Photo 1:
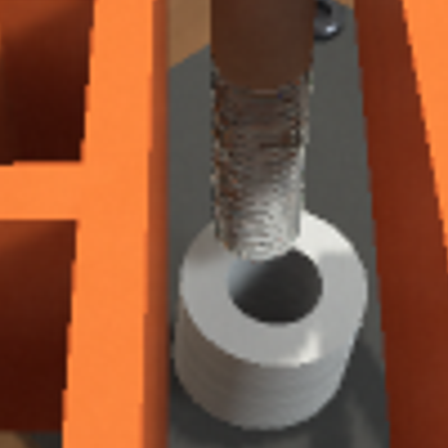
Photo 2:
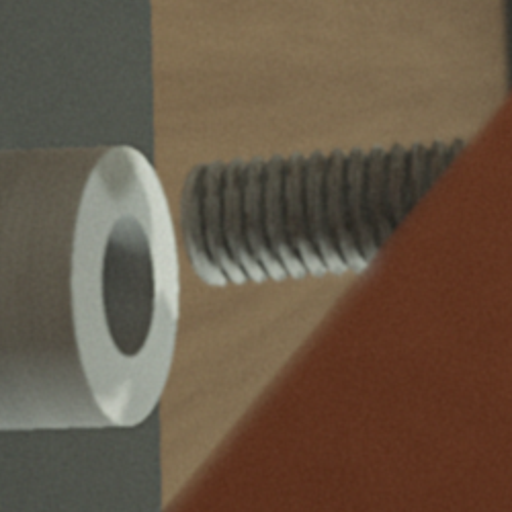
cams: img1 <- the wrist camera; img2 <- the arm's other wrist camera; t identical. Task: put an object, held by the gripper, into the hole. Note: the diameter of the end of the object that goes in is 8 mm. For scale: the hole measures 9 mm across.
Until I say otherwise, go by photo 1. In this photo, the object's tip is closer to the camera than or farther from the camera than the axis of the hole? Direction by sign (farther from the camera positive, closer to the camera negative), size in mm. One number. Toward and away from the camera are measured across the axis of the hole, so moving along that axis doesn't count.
2.7
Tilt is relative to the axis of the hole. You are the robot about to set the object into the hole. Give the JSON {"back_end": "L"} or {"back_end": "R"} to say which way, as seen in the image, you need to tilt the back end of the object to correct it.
{"back_end": "R"}
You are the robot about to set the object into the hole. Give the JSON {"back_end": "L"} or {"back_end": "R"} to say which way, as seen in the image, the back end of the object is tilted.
{"back_end": "L"}
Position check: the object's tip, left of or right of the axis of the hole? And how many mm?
2.6 mm left
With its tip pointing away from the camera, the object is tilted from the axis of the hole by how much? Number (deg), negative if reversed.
1
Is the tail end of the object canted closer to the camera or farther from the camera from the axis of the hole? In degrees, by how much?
1° closer
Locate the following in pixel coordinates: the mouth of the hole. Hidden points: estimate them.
(274, 283)
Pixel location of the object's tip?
(256, 227)
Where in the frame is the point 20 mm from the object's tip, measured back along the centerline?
(260, 88)
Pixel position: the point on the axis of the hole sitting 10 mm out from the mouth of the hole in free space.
(287, 223)
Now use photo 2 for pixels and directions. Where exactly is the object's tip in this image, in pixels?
(204, 223)
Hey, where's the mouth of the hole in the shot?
(129, 285)
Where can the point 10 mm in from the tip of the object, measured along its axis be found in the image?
(359, 209)
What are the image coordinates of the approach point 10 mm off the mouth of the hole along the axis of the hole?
(289, 280)
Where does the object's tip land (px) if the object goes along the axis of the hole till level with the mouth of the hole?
(131, 226)
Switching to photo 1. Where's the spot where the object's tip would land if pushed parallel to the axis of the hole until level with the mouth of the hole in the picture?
(251, 253)
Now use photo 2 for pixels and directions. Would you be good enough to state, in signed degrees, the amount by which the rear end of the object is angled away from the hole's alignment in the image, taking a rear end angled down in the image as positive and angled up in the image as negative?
-3°
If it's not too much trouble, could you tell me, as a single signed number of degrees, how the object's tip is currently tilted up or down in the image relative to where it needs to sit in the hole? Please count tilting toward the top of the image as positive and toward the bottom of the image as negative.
-3°
